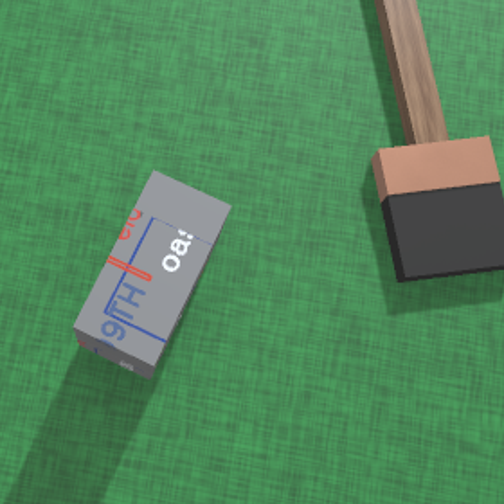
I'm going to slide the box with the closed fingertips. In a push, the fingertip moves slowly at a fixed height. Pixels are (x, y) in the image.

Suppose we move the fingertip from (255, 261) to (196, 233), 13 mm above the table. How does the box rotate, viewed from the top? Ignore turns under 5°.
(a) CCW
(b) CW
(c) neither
a
